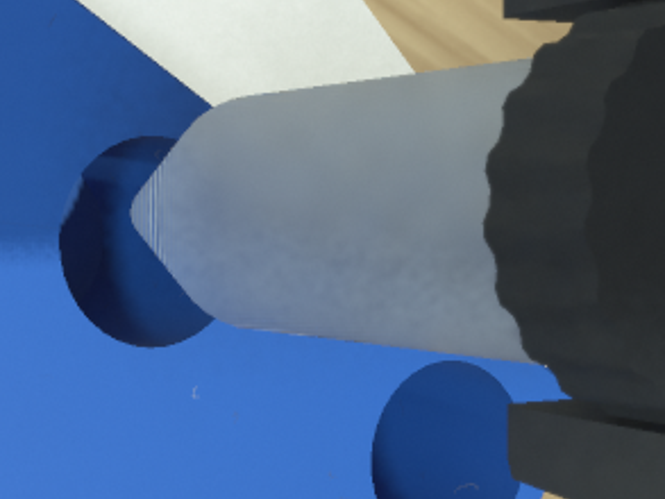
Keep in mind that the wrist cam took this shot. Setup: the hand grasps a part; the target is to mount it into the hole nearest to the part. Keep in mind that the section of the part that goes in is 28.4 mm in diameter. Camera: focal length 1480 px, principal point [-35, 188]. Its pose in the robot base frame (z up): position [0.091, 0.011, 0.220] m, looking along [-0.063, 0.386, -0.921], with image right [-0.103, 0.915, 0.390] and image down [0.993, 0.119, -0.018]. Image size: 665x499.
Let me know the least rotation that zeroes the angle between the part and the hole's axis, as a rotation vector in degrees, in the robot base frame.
[0, 0, 0]

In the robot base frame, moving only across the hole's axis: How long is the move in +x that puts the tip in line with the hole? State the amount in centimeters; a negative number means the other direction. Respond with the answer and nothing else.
0.39

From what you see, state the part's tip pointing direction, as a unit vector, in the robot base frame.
[0.00, 0.00, -1.00]

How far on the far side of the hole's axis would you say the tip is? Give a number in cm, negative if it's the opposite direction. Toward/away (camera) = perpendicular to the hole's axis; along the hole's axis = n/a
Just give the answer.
-0.02

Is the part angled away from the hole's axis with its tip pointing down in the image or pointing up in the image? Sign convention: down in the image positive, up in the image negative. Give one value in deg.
0
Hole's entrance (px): [154, 241]
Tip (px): [153, 212]
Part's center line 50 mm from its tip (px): [393, 211]
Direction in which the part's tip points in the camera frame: [-0.39, 0.02, 0.92]
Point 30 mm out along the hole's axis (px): [282, 245]
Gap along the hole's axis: 0.02 cm
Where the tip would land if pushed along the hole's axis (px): [152, 212]
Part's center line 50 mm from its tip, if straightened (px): [393, 211]
